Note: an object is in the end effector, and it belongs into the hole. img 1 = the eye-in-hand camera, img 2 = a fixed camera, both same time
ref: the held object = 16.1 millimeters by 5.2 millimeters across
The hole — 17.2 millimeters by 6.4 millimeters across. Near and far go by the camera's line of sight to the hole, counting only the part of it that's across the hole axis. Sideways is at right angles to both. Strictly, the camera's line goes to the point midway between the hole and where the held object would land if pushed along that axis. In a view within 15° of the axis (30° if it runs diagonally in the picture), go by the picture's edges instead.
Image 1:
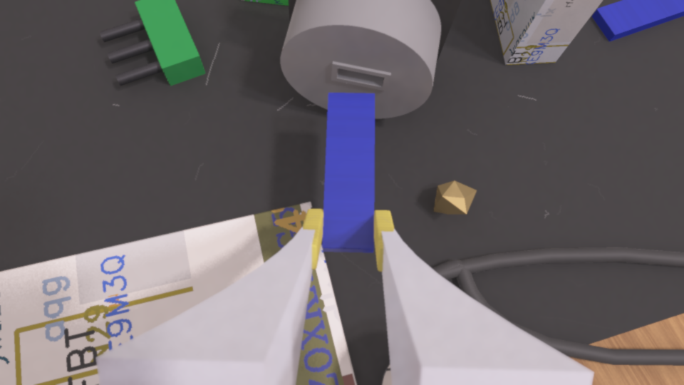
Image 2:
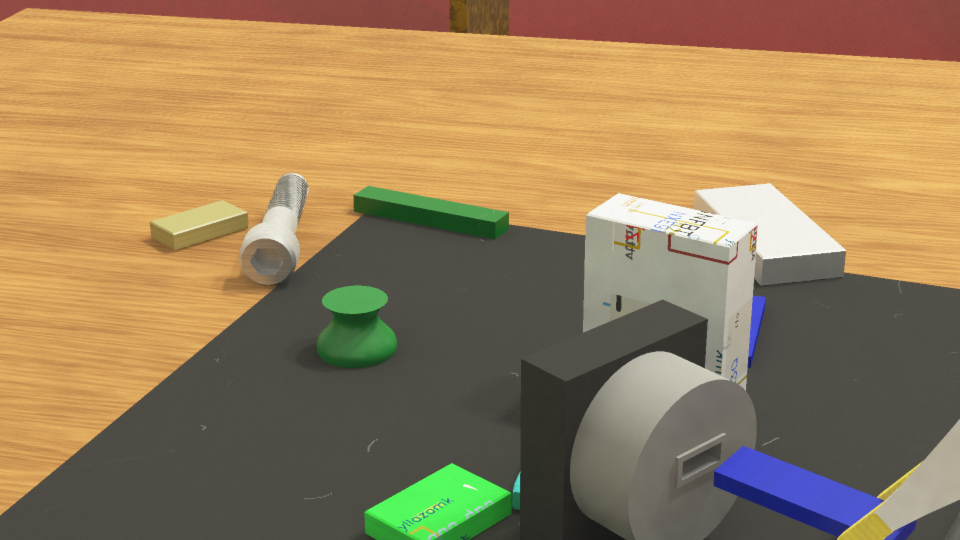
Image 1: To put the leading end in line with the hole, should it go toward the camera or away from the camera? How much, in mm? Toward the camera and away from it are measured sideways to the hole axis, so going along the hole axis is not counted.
away, 4.1 mm

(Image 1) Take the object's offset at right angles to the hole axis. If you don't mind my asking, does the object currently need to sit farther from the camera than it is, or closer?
farther
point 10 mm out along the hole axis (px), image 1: (355,101)

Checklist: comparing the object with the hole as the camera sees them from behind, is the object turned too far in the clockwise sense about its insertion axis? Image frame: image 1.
No
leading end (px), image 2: (727,465)
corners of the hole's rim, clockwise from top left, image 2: (682,462), (721,442), (720,460), (681,480)

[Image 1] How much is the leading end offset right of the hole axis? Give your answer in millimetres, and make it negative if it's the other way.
-1.6

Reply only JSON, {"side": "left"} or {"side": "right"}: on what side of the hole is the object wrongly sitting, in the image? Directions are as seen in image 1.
{"side": "left"}
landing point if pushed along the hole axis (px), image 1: (357,70)
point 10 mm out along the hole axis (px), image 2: (727,474)
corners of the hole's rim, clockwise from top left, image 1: (337,68), (384,77), (382,87), (336,78)

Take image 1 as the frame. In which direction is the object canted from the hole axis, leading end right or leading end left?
left

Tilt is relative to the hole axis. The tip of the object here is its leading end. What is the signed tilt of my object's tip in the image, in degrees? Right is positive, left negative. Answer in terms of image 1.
-9.7°
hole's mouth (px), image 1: (360,77)
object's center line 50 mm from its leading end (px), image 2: (886,528)
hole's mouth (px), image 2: (701,461)
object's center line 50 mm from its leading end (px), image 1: (348,234)
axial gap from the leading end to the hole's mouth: 11.0 mm
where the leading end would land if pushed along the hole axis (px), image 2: (699,450)
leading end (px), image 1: (351,96)

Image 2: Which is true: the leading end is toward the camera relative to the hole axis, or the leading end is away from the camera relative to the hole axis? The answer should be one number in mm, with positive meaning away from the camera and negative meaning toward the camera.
-3.7

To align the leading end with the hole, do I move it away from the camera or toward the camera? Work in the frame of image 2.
away

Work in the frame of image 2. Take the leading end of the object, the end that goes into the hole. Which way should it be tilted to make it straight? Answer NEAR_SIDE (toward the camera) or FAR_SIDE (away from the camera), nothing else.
FAR_SIDE

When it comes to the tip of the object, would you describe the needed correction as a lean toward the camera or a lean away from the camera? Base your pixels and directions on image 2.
Away
